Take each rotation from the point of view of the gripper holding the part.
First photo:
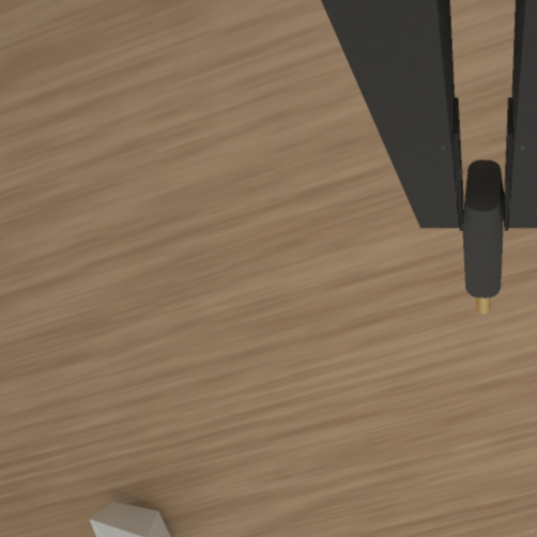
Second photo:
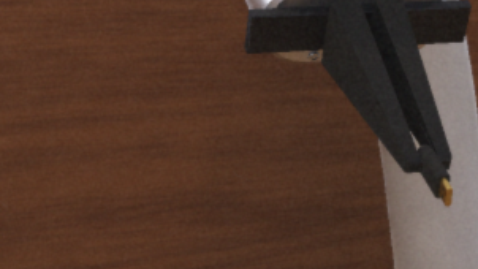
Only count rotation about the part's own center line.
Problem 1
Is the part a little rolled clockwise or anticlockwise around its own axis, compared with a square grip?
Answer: clockwise

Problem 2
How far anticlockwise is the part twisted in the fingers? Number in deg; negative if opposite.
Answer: -3
